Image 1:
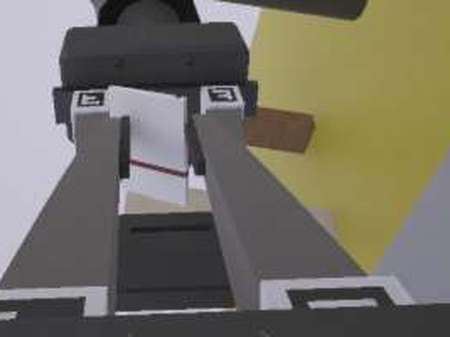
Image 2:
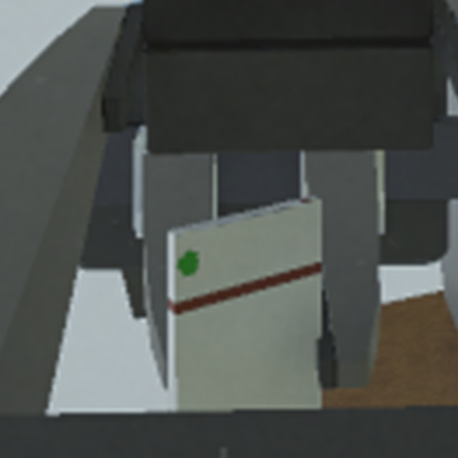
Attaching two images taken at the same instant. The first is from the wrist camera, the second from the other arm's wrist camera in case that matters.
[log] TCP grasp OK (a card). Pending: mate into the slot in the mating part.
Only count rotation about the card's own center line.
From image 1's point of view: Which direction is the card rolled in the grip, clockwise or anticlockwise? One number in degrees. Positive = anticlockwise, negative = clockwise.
-31.9
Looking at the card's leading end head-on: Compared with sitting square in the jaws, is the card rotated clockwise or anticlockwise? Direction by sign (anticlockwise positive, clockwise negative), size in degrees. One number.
31.9
